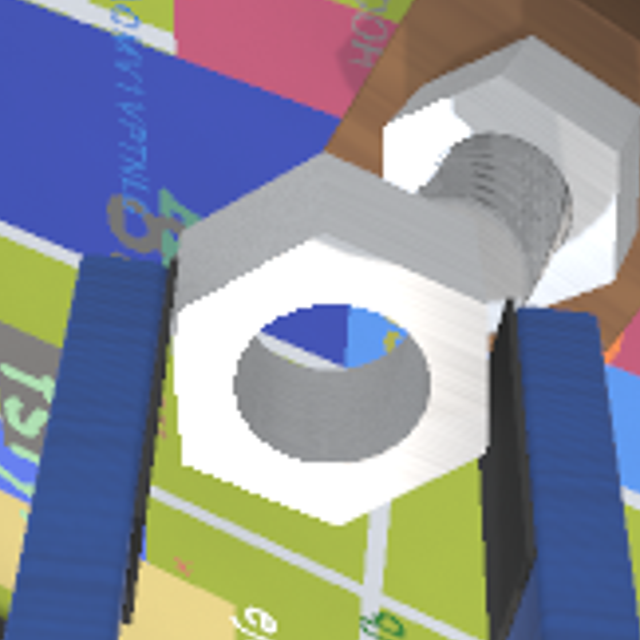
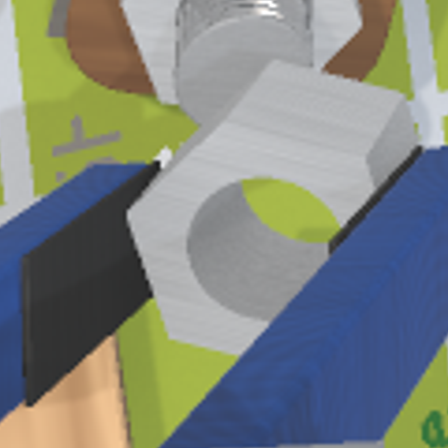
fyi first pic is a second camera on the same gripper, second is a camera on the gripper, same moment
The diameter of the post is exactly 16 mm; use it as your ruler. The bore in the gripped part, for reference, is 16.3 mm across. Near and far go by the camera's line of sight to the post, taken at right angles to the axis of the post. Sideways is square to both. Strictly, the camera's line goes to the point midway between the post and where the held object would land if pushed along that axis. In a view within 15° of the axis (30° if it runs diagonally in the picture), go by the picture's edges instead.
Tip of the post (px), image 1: [453, 271]
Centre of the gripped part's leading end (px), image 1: [331, 295]
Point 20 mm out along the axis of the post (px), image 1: [388, 369]
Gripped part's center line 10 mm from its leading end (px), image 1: [331, 360]
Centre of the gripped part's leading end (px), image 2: [313, 176]
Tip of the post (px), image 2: [244, 76]
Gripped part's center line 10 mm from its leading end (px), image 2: [279, 229]
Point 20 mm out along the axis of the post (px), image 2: [242, 163]
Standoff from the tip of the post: 18 mm
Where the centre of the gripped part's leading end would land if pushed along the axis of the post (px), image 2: [308, 97]
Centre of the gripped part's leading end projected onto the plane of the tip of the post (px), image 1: [396, 212]

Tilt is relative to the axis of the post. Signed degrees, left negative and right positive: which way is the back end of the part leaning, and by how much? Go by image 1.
+20°

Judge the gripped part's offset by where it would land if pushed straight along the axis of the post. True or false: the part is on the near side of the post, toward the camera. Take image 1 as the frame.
True

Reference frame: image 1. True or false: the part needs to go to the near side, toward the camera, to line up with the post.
False

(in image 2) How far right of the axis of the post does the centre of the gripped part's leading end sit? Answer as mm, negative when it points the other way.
7

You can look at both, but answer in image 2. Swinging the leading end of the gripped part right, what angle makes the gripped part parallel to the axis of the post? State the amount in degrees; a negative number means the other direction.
-21
